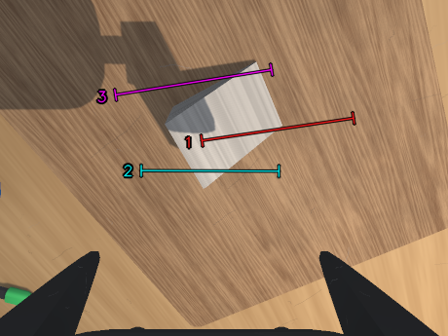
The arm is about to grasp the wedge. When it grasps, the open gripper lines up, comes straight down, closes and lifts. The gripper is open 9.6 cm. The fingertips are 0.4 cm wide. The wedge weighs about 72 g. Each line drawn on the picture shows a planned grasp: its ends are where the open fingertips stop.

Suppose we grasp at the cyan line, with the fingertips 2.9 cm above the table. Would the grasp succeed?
No.
